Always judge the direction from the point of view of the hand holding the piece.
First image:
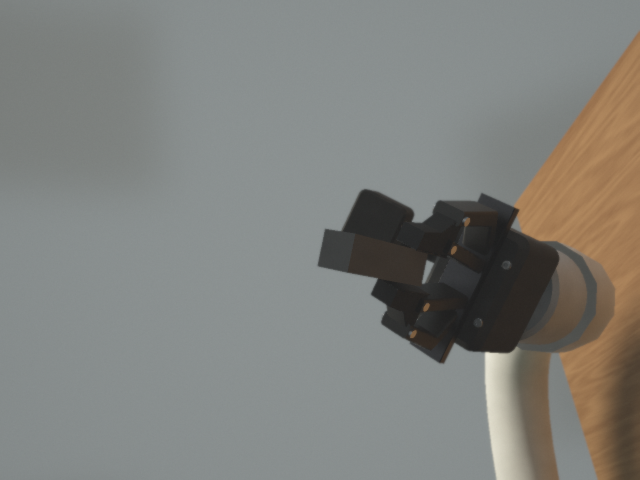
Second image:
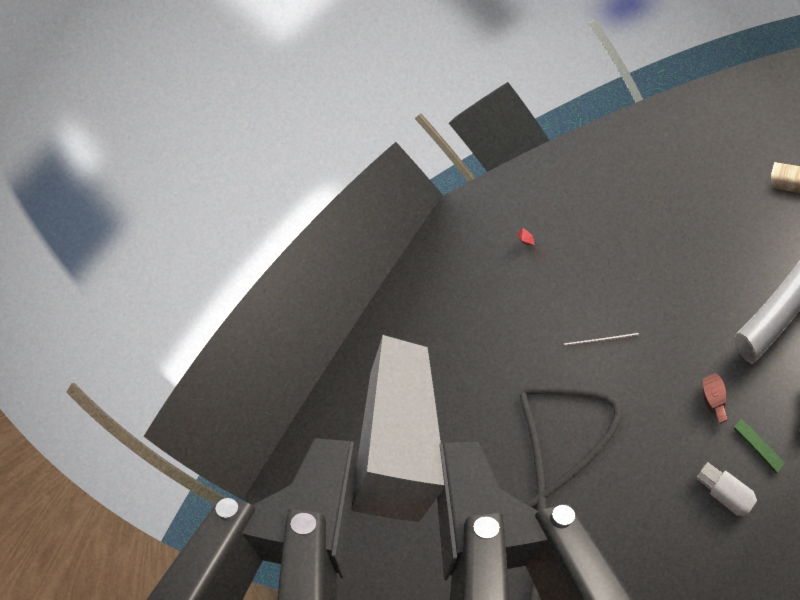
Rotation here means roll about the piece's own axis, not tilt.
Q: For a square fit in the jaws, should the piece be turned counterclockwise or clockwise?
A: counterclockwise
